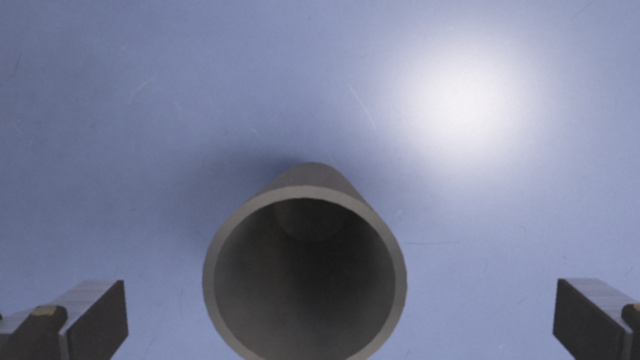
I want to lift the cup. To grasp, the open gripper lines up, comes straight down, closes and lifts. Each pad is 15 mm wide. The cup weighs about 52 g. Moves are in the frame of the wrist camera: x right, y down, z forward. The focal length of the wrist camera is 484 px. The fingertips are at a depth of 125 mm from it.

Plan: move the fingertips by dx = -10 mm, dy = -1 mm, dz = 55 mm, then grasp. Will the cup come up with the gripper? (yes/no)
yes

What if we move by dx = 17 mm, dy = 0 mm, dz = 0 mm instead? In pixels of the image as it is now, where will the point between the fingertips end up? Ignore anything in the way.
(405, 306)

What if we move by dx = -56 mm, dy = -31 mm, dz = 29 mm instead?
(160, 185)
